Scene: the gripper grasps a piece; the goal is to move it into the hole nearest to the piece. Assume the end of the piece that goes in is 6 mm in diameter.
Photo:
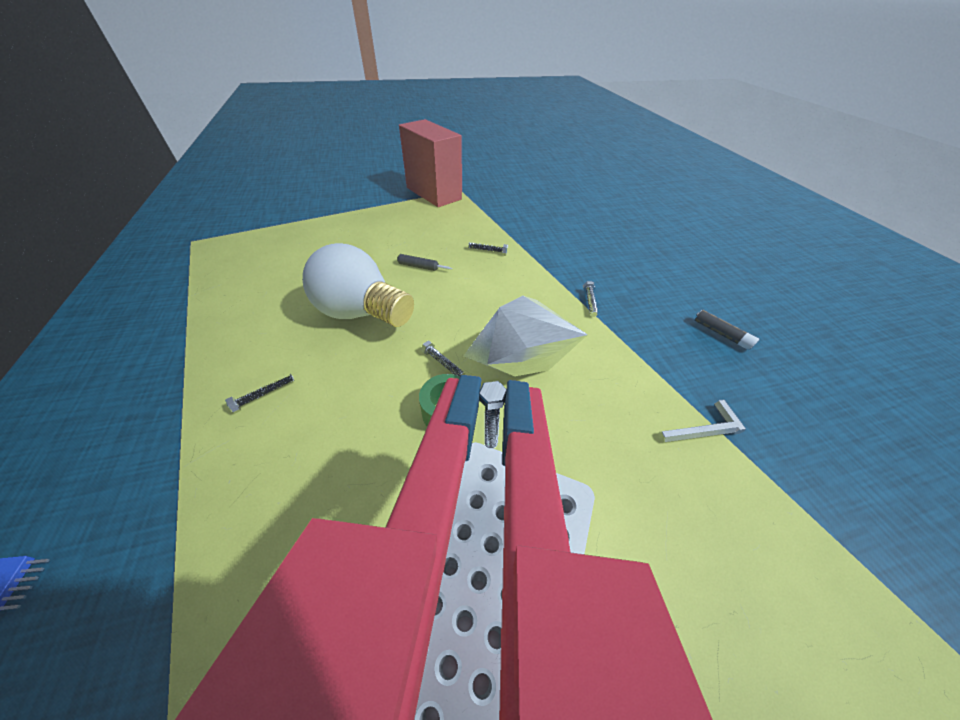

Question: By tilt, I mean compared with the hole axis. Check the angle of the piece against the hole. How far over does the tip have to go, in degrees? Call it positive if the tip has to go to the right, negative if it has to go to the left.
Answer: -1.8°
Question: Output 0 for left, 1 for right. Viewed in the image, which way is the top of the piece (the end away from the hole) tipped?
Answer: 0
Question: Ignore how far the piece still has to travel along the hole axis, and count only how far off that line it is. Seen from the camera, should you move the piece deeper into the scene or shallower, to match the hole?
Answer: Shallower
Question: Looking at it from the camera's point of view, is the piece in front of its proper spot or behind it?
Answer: behind
